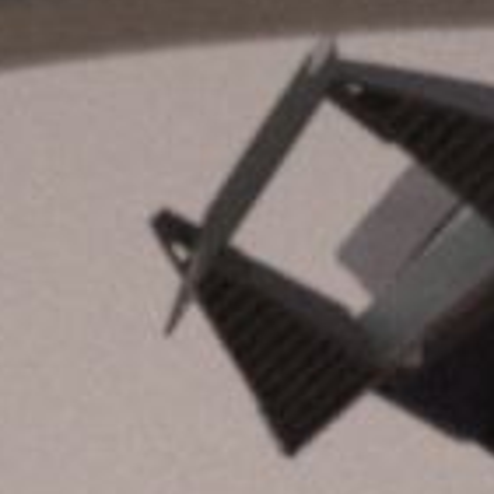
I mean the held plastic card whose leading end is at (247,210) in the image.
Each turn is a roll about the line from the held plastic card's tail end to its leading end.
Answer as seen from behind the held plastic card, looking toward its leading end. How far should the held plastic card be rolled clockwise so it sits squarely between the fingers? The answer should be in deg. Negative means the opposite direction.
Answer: -12

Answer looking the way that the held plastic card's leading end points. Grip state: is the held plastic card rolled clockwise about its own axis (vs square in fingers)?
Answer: Yes

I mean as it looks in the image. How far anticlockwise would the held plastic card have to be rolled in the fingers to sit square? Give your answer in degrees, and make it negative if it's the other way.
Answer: -12

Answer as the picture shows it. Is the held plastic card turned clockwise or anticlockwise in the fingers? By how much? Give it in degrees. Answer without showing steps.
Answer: Anticlockwise, 12°
